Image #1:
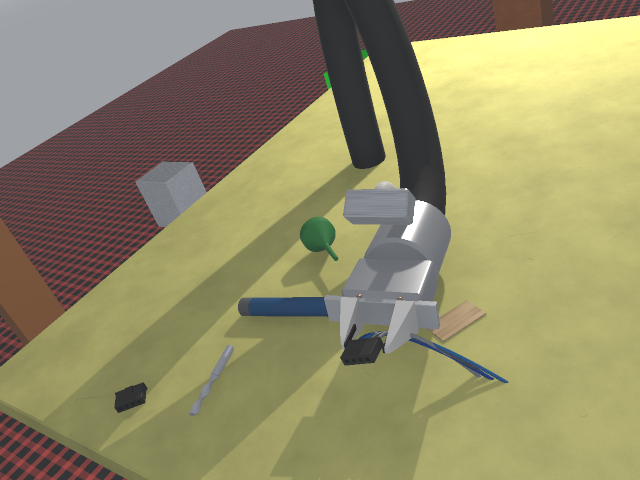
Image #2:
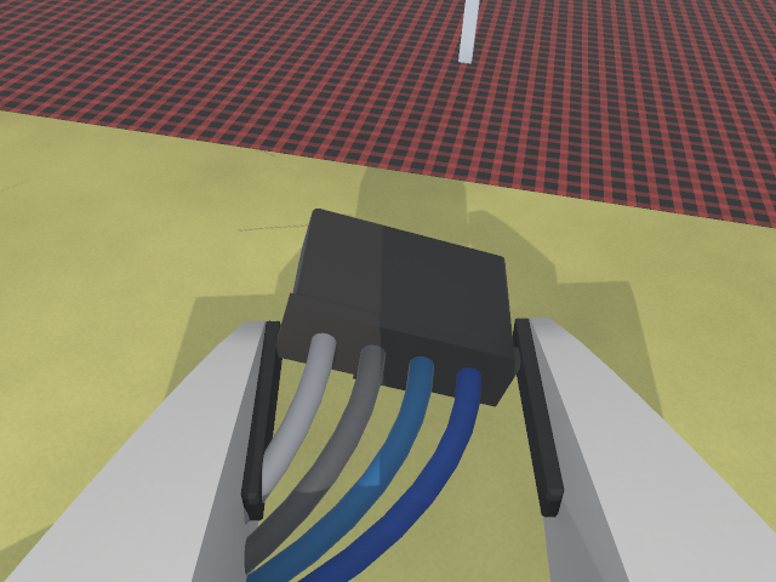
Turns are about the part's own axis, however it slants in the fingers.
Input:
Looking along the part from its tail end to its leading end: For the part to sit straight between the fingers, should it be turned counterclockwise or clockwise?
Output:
counterclockwise

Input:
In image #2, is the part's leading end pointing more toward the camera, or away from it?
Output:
away

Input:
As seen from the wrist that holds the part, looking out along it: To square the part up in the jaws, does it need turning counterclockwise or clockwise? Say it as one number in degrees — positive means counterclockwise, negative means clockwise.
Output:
17

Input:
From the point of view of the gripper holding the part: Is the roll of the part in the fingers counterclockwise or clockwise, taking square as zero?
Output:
clockwise

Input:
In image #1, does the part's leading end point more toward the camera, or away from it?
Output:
toward

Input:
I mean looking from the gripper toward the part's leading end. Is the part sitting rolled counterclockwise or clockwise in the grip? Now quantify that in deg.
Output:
clockwise, 17 degrees
